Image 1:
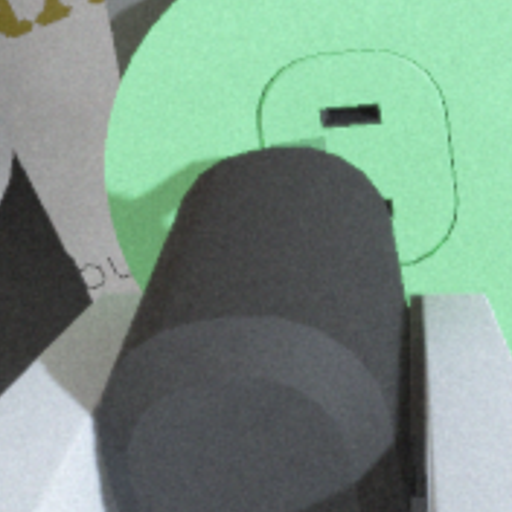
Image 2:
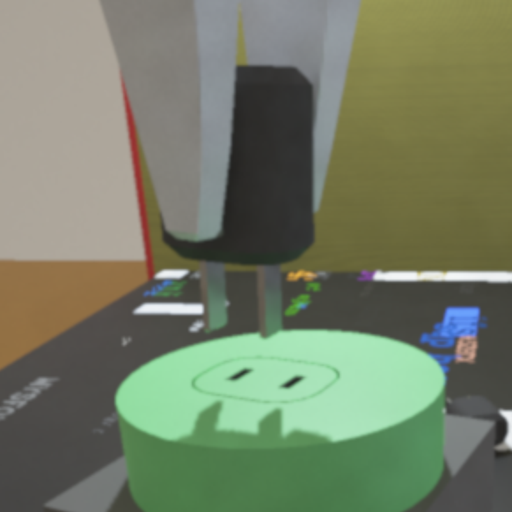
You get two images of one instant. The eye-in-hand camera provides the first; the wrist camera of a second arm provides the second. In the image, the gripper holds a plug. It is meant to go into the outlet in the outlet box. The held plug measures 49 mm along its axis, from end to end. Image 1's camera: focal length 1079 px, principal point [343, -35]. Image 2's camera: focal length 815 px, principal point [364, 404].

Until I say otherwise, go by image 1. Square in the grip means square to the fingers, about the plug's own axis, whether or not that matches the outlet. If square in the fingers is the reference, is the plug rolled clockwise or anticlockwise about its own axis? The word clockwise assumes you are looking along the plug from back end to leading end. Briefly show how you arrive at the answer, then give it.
Across its leading end, its midline runs from [281, 199] to [335, 191]
Square in the fingers, that would run from [280, 195] to [336, 195]
So it's rolled about 8° anticlockwise
Answer: anticlockwise
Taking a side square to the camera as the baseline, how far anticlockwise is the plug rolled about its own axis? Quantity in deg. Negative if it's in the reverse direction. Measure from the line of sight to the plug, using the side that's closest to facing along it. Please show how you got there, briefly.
Across its leading end, its midline runs from [281, 199] to [335, 191]
Square to the camera, that would run from [281, 190] to [335, 200]
So it's rolled about 19° anticlockwise
Answer: 19
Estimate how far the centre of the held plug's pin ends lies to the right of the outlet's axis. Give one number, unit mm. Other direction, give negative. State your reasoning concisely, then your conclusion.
Leading end at [308, 195], outlet at [357, 163]
Gap along the axis ≈ 11.2 mm
Pushed straight in, it lands at [319, 155]
Its miss has a component of 38.4 px to the left
Scale that way ≈ 8.09 px/mm
Offset = 38.4 / 8.09 = 4.7 mm
Answer: -4.7
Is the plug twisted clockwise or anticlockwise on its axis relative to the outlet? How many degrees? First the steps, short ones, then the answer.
Across its leading end, its midline runs from [281, 199] to [335, 191]
Matched to the outlet, that would run from [281, 198] to [335, 192]
So it's rolled about 2° anticlockwise
Answer: anticlockwise, 2°
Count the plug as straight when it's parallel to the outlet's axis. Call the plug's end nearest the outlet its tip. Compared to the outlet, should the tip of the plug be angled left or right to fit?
Right.
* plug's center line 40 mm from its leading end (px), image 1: [266, 435]
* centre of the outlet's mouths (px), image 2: [265, 378]
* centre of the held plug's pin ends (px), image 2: [242, 331]
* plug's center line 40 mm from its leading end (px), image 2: [233, 118]
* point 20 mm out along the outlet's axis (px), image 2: [258, 283]
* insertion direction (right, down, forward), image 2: [0.03, 0.92, 0.38]
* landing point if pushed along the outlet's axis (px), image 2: [247, 384]
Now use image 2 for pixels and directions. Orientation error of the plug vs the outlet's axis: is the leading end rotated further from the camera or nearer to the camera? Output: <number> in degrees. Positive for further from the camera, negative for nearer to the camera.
-1
